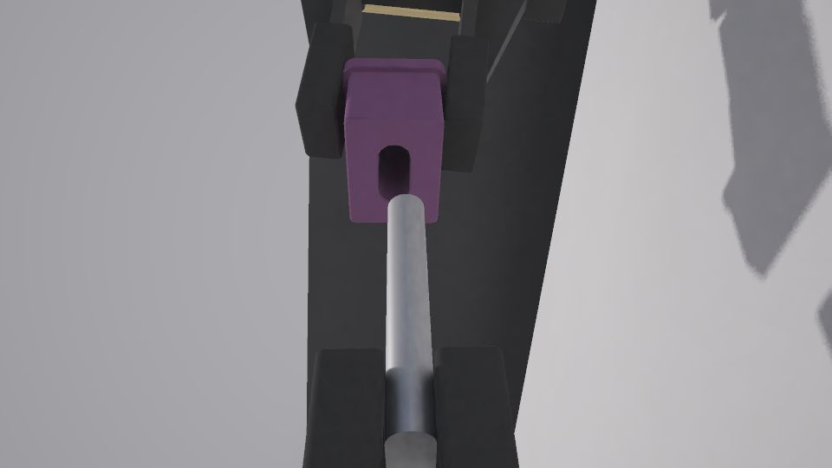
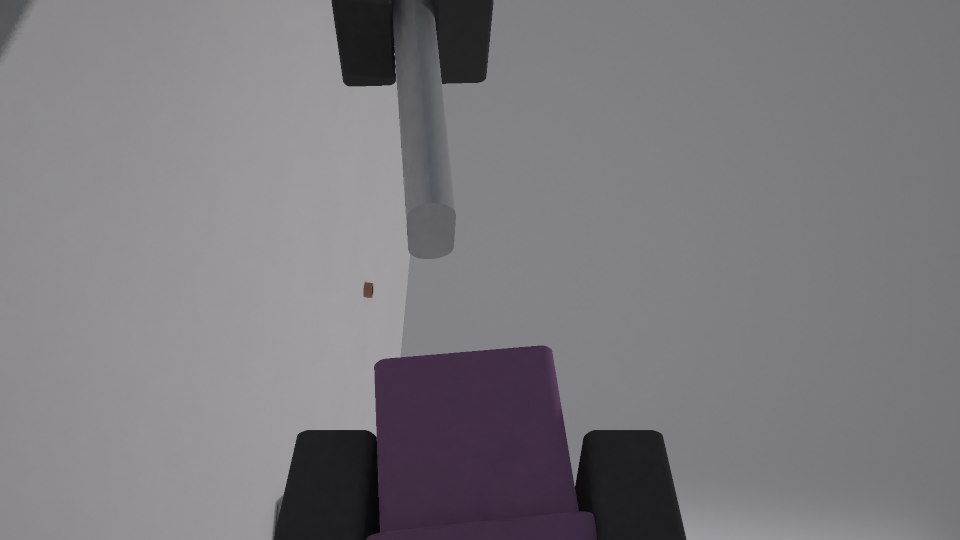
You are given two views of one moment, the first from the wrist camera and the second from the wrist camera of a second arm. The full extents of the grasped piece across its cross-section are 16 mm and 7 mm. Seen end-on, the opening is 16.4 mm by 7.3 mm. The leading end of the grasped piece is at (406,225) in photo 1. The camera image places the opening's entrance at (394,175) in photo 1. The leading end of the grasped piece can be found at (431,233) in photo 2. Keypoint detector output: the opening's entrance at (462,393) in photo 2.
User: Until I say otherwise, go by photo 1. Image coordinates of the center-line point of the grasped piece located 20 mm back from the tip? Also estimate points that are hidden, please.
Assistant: (407,302)
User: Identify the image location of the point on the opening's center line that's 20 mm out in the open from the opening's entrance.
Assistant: (393,234)
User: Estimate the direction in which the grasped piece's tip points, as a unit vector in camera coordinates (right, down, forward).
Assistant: [-0.03, -0.67, 0.74]
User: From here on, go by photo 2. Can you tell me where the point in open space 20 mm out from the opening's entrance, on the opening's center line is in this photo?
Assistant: (449,267)
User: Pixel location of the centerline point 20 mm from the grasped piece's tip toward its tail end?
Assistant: (421,126)
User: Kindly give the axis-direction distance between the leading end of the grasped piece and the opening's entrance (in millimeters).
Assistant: 23.1
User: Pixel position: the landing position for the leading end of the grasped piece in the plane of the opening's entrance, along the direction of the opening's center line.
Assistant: (443,381)
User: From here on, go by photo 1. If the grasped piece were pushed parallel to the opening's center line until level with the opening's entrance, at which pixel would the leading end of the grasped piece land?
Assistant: (405,156)
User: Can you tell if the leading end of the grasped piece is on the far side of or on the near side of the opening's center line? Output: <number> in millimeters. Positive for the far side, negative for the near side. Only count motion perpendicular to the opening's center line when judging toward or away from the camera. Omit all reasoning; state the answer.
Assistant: -5.4
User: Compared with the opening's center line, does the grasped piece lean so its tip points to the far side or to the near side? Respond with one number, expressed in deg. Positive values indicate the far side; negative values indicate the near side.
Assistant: 1
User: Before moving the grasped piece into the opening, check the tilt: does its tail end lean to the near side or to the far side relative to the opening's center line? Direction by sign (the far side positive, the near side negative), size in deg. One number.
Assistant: -1
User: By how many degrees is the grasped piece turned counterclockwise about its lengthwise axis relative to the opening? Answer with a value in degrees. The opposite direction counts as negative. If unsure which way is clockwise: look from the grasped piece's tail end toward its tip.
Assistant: 2
